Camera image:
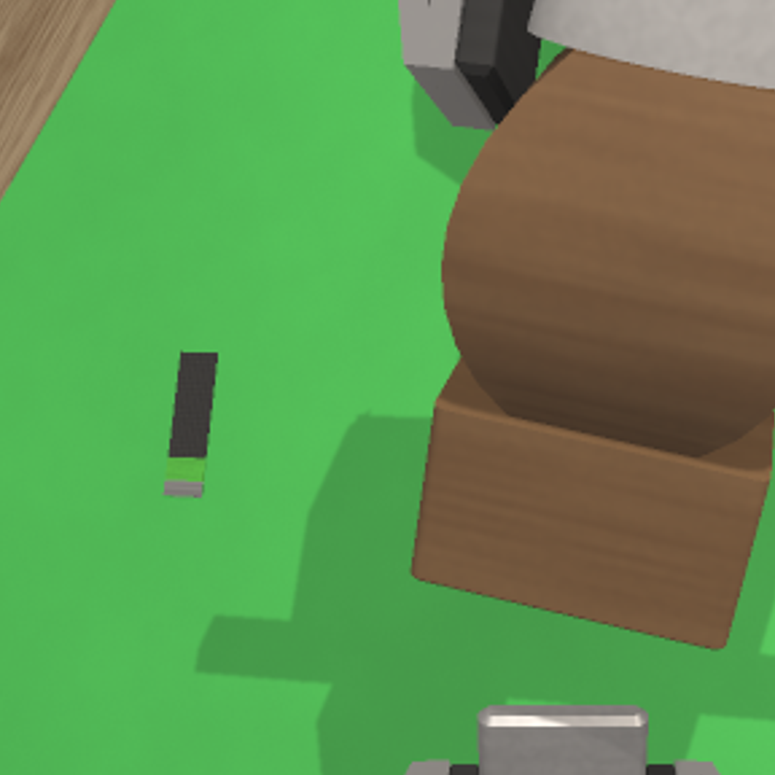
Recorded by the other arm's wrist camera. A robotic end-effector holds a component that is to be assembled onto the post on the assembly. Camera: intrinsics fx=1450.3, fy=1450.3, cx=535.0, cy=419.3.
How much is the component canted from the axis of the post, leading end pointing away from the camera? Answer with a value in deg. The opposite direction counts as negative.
-2
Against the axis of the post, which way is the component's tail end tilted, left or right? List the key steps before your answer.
Leading end at (576, 574)
30 mm back along its center line: (667, 132)
If it were straight, that would be at (584, 131)
The difference has a component of 83.8 px right
At about 17.79 px/mm, that's 83.8 / 17.79 = 4.7 mm
Its tail end leans asin(4.7 / 30) = 9° that way, so its leading end points left
=> Right
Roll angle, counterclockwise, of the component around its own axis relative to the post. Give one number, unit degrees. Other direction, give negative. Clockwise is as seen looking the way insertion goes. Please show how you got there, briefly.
Across its leading end, its midline runs from (426, 539) to (729, 610)
Matched to the post, that would run from (422, 553) to (728, 594)
So it's rolled about 10° clockwise
=> -10
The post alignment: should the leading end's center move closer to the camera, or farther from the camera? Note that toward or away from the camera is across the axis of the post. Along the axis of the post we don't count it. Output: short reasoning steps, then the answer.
Leading end at (576, 574), post at (563, 710)
Gap along the axis ≈ 12.6 mm
Pushed straight on, it lands at (574, 722)
Its miss has a component of 12.2 px closer to the camera
Scale that way ≈ 9.36 px/mm
Offset = 12.2 / 9.36 = 1.3 mm
=> Farther
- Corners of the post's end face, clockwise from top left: (487, 705), (639, 705), (640, 715), (486, 715)
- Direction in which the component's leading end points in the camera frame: [-0.16, 0.88, 0.44]
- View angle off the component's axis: 58 degrees
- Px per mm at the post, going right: 14.1
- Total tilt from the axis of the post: 9 degrees
